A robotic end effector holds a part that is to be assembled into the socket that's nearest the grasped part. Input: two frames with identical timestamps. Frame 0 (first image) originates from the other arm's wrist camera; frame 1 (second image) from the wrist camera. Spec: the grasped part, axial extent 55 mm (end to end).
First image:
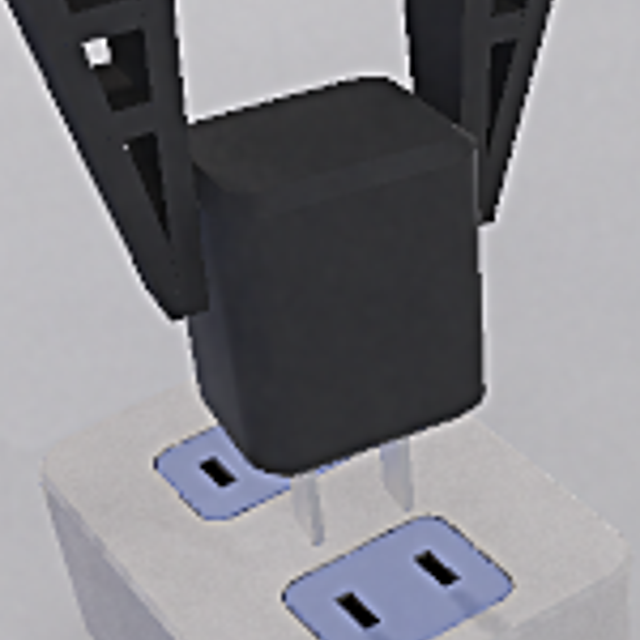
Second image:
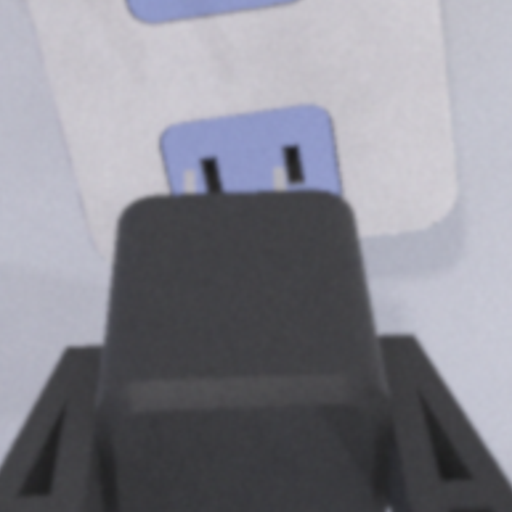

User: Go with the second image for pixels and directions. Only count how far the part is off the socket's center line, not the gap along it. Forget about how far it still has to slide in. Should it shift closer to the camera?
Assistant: No

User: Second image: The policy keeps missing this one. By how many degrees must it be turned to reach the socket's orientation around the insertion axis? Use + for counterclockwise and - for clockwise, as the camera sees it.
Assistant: 8°

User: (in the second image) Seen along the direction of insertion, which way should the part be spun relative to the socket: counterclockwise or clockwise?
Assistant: It should be spun counterclockwise.

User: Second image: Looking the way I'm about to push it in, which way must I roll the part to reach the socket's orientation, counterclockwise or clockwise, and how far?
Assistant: Counterclockwise, 8°.

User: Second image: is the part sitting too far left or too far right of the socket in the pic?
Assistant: too far left

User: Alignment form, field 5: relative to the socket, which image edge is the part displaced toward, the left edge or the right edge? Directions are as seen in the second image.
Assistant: Left edge

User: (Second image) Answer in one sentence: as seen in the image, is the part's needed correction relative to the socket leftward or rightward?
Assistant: Its needed correction is rightward.
